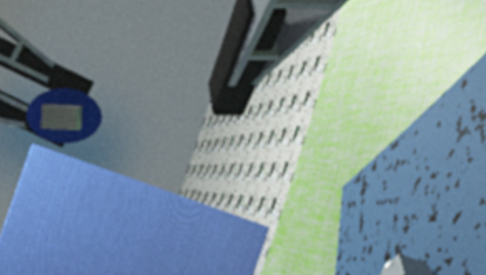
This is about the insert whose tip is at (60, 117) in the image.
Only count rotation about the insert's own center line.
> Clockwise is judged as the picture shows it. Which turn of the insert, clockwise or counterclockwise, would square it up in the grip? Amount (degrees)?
clockwise, 22.9 degrees

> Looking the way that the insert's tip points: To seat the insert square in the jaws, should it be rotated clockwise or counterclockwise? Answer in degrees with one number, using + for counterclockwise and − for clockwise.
22.9

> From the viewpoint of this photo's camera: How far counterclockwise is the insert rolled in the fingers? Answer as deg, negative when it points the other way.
22.9
